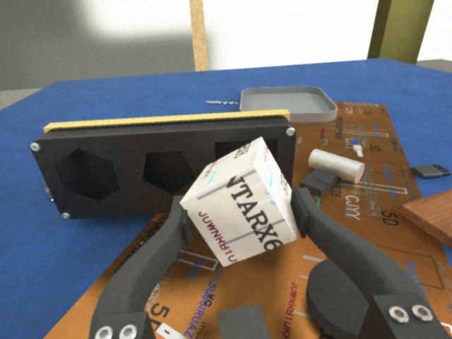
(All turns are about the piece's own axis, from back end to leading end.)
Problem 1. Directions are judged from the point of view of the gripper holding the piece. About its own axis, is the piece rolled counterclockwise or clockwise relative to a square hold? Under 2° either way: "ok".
counterclockwise
